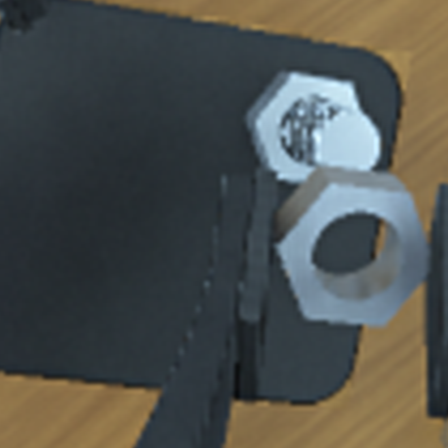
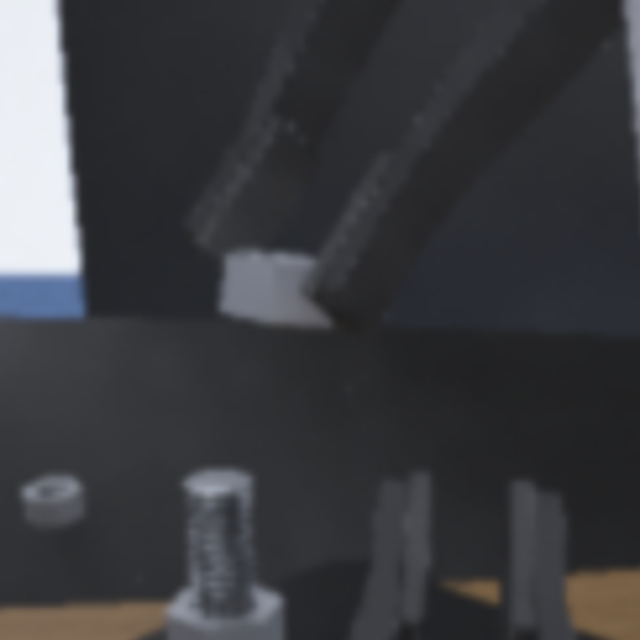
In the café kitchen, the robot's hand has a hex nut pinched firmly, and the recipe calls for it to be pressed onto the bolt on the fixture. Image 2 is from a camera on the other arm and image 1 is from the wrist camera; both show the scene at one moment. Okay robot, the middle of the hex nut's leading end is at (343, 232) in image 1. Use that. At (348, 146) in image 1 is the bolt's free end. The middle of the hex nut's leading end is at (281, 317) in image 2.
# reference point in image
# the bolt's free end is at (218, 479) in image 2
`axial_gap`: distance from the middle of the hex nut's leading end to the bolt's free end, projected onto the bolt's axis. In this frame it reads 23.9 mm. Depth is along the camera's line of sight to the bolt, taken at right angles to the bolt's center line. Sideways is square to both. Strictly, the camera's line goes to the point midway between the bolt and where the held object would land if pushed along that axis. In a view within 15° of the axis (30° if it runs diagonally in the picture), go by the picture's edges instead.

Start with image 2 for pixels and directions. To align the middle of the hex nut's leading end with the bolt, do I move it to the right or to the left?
left
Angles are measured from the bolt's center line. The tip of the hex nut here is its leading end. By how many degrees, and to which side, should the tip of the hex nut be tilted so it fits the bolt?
8° to the right
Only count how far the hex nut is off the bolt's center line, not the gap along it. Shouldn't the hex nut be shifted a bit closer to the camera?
Yes
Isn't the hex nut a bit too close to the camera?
No
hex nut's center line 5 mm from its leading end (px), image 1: (351, 246)
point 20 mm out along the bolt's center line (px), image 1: (391, 166)
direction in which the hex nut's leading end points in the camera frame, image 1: [-0.15, -0.24, 0.96]
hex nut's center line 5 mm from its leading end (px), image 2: (285, 283)
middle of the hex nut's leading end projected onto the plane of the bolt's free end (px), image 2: (285, 474)
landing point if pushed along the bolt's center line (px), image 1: (297, 200)
